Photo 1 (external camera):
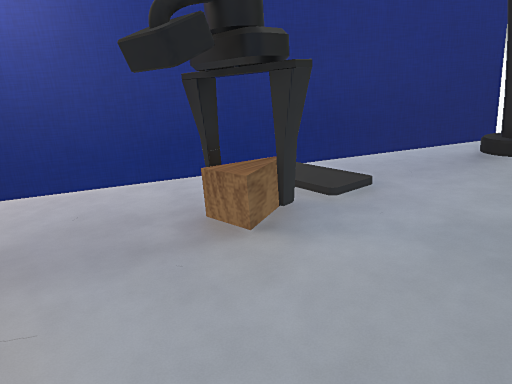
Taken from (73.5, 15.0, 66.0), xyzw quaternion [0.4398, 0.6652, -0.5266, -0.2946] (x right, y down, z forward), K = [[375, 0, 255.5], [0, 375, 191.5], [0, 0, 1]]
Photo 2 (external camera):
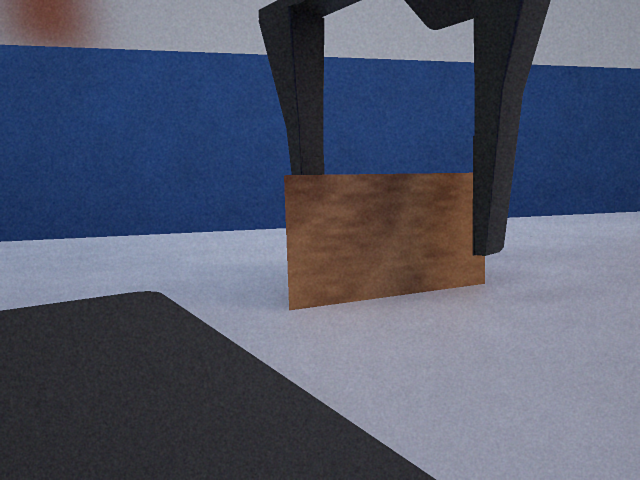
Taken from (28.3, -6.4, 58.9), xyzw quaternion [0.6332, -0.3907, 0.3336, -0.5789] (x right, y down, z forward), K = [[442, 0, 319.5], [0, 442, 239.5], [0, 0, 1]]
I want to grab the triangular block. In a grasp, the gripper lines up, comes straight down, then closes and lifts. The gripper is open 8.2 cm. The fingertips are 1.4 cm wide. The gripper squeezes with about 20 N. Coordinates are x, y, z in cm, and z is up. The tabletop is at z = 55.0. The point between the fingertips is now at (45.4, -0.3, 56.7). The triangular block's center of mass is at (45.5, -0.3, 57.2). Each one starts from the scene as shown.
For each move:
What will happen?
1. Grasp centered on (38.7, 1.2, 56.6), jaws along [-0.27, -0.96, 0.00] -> The fingers miss it, and close on air.
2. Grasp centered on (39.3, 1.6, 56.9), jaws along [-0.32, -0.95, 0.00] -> The fingers miss it, and close on air.
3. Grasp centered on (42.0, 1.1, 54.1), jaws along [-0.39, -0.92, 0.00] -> A finger hits the table on the way in.
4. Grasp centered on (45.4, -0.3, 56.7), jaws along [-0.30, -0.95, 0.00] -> It's held firmly, and lifts cleanly.
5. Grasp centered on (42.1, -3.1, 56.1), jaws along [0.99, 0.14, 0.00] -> A finger hits the triangular block on the way in.
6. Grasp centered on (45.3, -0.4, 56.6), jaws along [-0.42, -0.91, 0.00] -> It's held firmly, and lifts cleanly.
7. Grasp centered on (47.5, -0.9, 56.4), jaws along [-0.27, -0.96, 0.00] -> It's held firmly, and lifts cleanly.
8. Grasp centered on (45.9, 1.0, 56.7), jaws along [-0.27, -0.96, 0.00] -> It's held firmly, and lifts cleanly.
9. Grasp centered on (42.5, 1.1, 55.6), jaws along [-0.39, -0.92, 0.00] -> It's held firmly, and lifts cleanly.
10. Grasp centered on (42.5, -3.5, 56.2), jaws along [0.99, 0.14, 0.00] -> A finger hits the triangular block on the way in.
